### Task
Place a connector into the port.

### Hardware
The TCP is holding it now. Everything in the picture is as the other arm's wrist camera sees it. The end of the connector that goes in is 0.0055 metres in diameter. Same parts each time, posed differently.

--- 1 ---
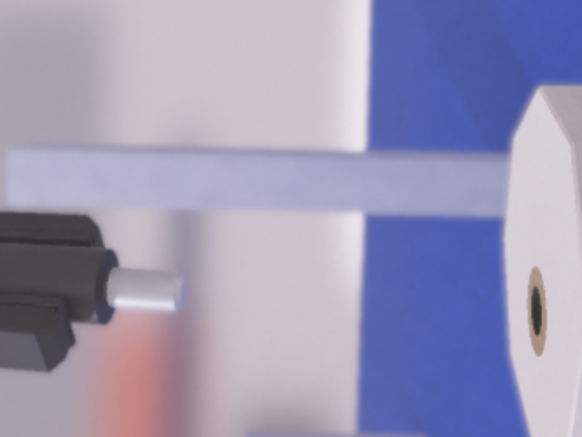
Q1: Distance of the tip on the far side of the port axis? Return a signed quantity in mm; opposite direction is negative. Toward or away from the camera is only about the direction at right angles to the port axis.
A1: +0.2
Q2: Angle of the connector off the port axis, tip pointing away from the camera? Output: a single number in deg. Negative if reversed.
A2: 0
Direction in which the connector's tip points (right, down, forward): [0.98, 0.02, -0.21]

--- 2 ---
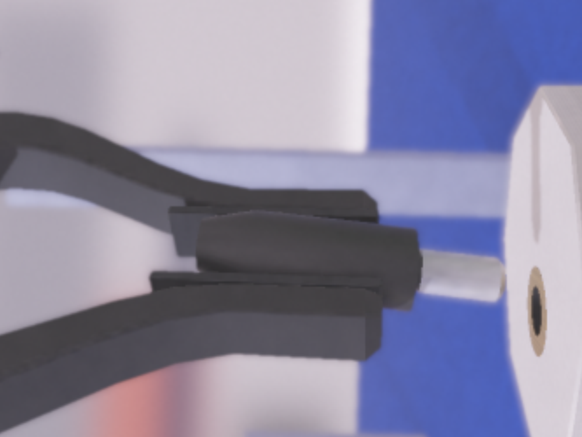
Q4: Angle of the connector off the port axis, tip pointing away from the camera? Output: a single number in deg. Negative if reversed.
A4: +5
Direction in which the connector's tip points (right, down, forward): [0.98, 0.10, -0.15]

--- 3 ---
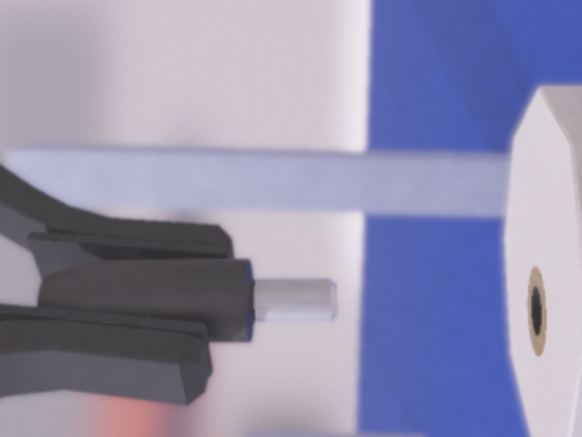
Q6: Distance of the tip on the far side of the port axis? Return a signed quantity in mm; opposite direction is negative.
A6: -4.2
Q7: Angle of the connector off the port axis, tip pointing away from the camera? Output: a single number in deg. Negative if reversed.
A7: +2
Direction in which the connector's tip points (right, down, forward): [0.98, -0.04, -0.17]

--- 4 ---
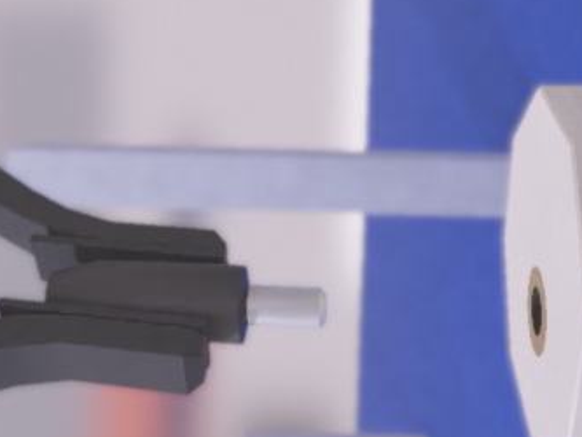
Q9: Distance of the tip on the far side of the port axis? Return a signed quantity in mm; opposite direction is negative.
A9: +1.4
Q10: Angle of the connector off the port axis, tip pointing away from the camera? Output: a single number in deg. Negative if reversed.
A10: +1
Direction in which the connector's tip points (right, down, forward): [0.98, 0.00, -0.20]

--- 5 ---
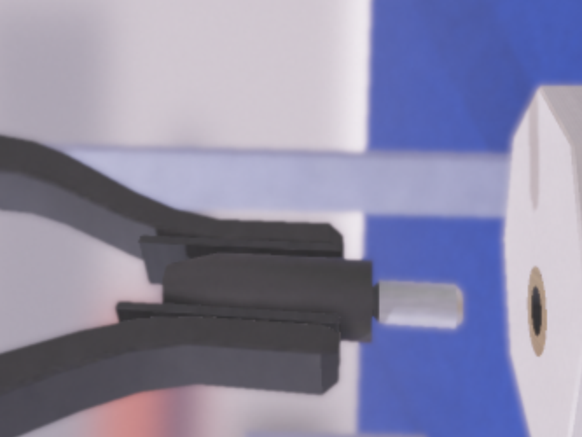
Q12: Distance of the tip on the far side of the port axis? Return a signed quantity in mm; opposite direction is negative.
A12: 0.0
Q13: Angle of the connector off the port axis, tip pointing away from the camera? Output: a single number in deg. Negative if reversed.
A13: 0
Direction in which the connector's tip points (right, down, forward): [0.98, 0.01, -0.21]

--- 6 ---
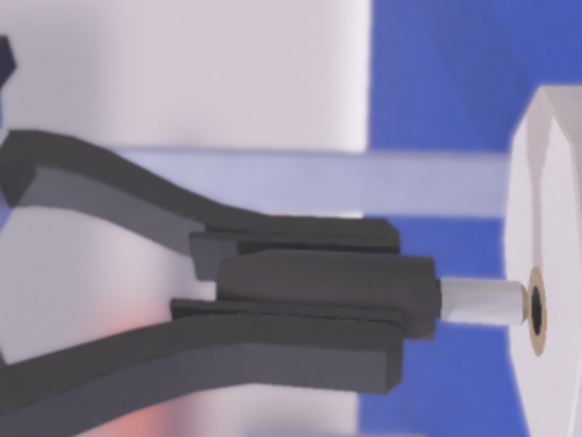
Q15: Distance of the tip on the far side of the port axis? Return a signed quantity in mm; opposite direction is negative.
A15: -0.9
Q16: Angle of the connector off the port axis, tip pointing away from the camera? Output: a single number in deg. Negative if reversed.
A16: 0
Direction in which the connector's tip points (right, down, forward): [0.98, 0.01, -0.21]
